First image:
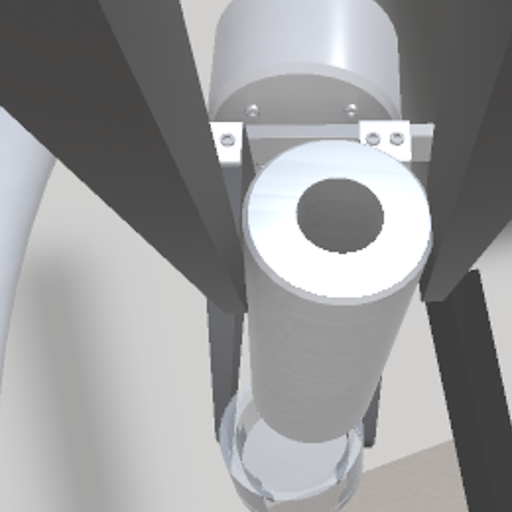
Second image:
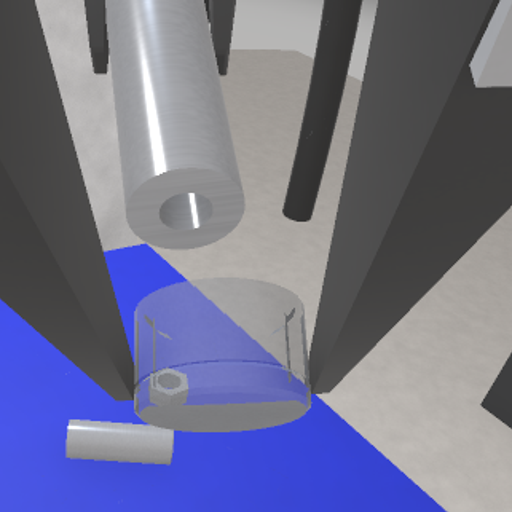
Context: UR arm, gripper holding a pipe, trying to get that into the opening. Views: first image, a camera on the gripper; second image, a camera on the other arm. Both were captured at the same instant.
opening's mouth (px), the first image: x=291, y=429
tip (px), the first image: x=312, y=383
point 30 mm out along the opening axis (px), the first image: x=281, y=378
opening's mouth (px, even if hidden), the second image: x=219, y=315
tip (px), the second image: x=186, y=212
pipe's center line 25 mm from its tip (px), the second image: x=174, y=137
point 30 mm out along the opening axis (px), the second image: x=215, y=202
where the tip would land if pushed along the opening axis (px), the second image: x=188, y=316
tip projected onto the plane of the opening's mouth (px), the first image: x=318, y=430
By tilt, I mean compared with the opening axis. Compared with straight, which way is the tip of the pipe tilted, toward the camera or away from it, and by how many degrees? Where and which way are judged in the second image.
Toward the camera, 8°
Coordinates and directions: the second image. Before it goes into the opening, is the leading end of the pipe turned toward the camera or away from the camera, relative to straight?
toward
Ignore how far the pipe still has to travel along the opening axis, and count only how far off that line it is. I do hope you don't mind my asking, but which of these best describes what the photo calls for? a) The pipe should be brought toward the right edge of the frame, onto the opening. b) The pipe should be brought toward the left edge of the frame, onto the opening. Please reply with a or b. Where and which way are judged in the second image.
a
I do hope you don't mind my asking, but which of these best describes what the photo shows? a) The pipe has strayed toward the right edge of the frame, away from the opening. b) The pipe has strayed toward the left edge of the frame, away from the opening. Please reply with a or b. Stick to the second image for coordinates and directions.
b
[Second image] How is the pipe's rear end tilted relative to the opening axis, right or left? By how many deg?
6° left
